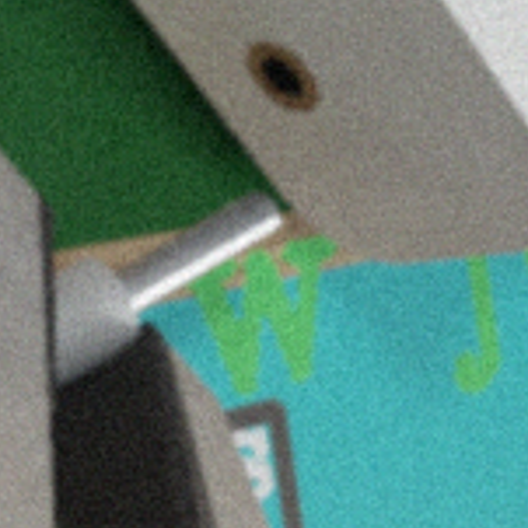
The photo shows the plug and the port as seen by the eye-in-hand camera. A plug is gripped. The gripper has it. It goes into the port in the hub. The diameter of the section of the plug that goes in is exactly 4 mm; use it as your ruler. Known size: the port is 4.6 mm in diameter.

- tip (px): [267, 209]
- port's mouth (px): [282, 77]
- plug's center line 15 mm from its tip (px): [135, 286]
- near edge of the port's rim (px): [291, 66]
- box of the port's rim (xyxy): [261, 56, 303, 97]
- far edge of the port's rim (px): [273, 87]
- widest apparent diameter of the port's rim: 52 px
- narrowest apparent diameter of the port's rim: 28 px
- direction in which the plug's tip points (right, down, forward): [0.80, -0.36, 0.48]
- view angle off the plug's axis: 56.3 degrees
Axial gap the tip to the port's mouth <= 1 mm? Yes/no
no
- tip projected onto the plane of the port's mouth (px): [322, 148]
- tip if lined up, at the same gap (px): [225, 137]
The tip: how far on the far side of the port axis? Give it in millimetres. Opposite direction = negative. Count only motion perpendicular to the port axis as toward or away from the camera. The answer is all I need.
4.2
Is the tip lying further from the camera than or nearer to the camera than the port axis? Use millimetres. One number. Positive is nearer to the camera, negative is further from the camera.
-4.2
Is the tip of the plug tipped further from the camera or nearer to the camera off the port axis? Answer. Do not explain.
further
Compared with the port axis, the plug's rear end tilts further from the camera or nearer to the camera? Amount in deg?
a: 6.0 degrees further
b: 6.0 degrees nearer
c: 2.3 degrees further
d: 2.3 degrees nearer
b
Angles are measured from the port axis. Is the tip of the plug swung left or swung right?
It's swung right.
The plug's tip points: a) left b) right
b
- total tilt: 16.0 degrees
